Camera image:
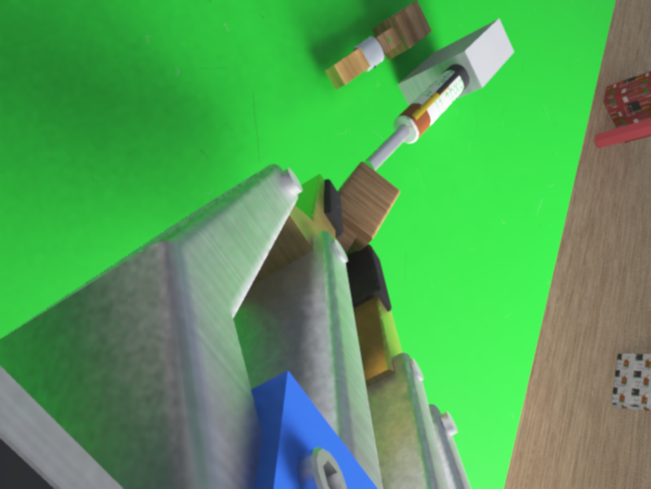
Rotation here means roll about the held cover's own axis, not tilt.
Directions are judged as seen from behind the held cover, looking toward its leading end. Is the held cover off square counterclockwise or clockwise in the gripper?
Counterclockwise

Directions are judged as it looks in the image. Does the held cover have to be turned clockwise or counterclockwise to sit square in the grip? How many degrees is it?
Clockwise, 22.6 deg

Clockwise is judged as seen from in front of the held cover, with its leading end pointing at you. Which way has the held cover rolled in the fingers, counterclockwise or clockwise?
Clockwise
